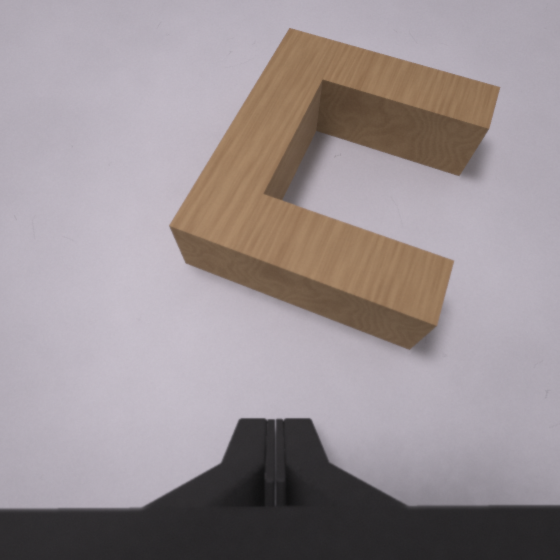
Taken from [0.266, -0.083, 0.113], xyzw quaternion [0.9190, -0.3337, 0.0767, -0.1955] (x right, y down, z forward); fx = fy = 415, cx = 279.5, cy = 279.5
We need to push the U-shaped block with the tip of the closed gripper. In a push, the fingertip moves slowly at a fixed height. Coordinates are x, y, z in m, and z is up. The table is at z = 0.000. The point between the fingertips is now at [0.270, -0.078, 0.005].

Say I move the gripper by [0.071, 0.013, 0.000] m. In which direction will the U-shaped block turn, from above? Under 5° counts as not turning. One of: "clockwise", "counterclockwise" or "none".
counterclockwise

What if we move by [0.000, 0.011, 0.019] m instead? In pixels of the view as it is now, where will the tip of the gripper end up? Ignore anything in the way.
[242, 391]

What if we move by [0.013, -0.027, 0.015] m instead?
[410, 502]
